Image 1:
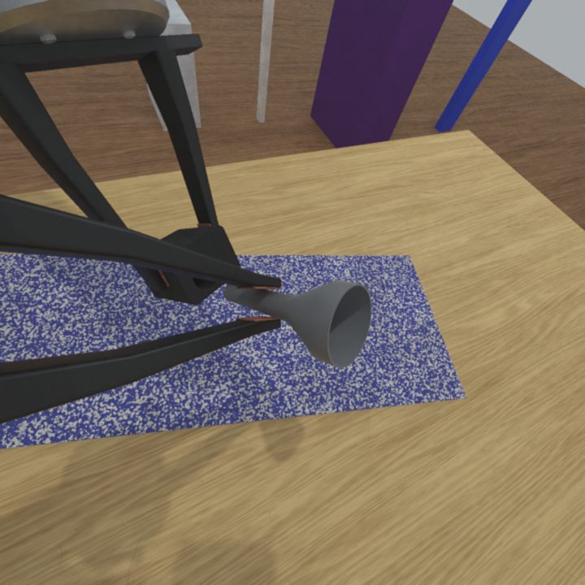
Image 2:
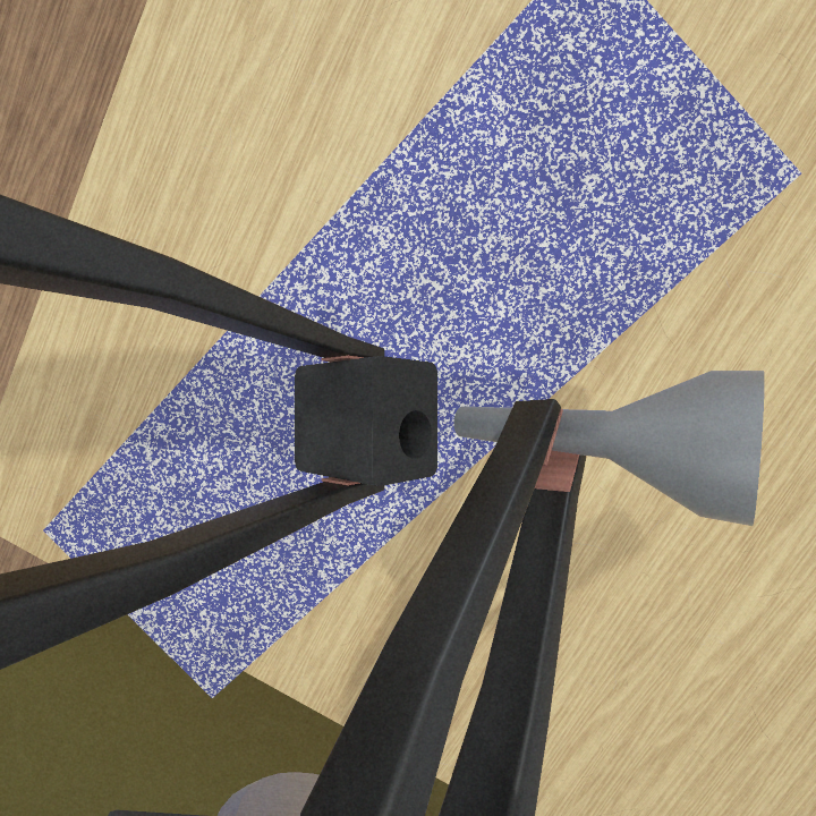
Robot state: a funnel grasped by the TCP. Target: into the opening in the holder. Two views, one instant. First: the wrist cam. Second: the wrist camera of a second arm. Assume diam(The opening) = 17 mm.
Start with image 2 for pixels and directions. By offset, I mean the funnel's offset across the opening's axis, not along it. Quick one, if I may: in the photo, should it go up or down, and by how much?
Down, 5 mm
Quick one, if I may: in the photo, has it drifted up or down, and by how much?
Up, 5 mm
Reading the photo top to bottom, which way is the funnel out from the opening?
Toward the top
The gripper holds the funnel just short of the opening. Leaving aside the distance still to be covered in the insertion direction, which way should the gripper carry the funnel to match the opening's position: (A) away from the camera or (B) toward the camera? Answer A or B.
B
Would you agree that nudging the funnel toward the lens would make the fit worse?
No
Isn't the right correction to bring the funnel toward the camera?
Yes
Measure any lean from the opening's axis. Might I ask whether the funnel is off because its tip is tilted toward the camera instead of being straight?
Yes
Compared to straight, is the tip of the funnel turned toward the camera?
Yes
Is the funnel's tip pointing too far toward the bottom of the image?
No
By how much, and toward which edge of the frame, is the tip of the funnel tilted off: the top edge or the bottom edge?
3° toward the top edge
